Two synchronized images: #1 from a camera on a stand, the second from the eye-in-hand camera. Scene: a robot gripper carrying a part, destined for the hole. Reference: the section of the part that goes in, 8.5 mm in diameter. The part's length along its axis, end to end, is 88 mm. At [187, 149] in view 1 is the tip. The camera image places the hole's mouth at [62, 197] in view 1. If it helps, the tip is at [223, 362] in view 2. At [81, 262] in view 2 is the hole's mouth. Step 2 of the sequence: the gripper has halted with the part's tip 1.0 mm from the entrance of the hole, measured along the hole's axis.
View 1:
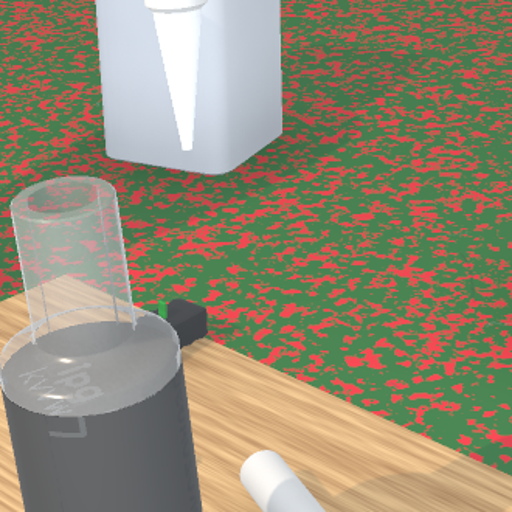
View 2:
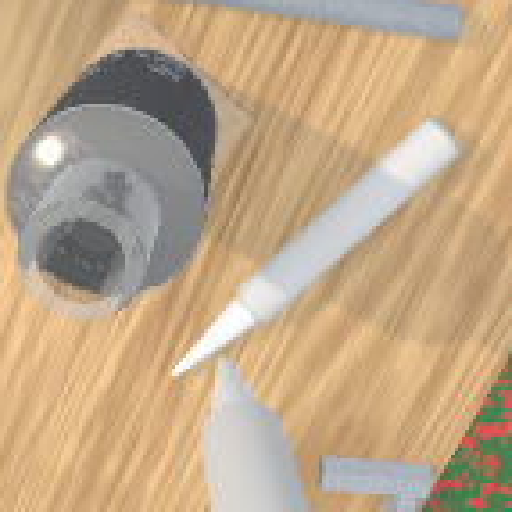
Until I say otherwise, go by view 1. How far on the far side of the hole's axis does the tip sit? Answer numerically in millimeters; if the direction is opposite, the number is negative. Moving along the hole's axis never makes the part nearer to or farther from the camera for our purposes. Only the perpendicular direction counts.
10.9
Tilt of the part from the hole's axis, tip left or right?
left
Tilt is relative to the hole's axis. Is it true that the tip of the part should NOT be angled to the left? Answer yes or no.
yes
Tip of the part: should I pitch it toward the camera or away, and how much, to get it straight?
Away, 6°
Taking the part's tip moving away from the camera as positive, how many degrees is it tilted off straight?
-6°
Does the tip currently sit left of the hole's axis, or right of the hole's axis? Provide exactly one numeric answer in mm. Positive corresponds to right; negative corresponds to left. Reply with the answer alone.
22.9
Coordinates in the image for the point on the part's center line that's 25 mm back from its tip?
[177, 10]
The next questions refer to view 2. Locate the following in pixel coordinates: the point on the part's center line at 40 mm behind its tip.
[253, 486]
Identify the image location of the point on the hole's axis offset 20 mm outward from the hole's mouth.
[60, 308]
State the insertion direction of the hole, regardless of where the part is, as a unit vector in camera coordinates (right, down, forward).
[-0.08, -0.41, 0.91]
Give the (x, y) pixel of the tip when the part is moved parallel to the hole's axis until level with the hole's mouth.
[223, 359]
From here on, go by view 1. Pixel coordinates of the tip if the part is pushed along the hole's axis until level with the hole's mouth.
[188, 154]
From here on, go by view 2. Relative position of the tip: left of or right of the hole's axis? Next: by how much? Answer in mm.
right, 23.3 mm
